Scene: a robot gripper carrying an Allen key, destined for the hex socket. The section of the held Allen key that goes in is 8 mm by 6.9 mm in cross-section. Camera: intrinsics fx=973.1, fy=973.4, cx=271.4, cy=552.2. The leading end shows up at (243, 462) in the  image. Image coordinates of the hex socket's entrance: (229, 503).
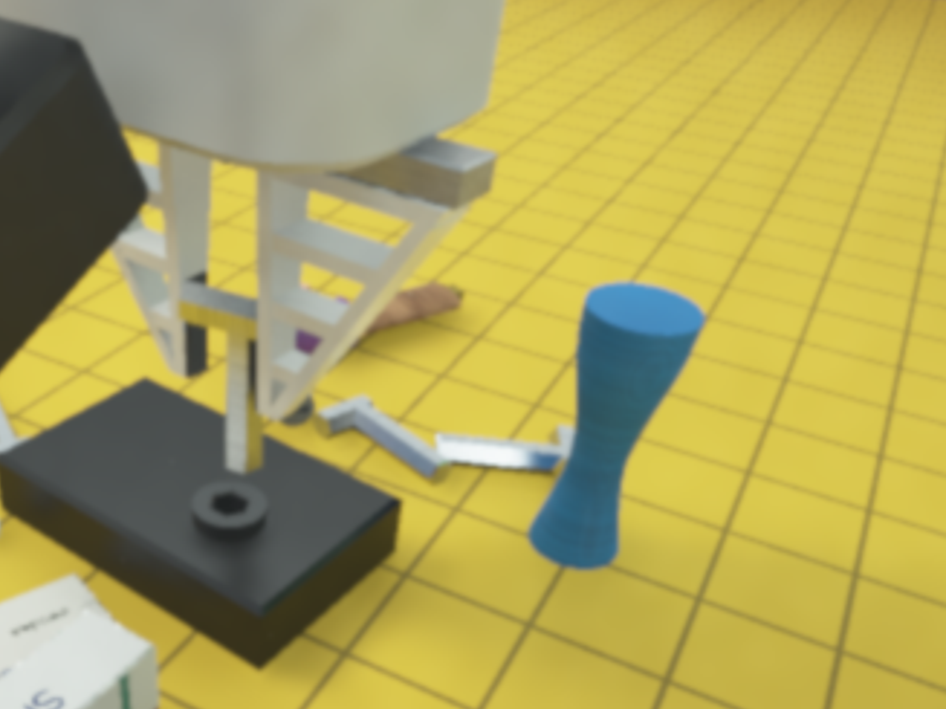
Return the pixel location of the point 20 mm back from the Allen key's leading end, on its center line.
(244, 380)
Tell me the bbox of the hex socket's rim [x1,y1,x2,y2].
[210, 491, 248, 515]
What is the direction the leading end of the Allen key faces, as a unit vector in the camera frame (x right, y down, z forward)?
[-0.04, 0.71, 0.70]
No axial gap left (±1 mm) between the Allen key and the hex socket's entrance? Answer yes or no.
no
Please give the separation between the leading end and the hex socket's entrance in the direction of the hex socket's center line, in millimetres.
10 mm
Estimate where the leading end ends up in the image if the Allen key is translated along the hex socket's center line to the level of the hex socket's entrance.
(242, 503)
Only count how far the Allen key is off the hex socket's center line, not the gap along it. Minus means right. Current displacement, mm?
-3 mm
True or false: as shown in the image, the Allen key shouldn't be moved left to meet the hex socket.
False
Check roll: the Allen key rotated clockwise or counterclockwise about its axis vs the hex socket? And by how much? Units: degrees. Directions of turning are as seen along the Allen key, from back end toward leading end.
Can't tell exactly from this view: probably between 10° counterclockwise and 39° counterclockwise. I'd look again from closer, or from another side.
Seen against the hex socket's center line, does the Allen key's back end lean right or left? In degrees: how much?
0°
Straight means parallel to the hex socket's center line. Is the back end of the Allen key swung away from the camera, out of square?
No
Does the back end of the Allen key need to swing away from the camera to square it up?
Yes
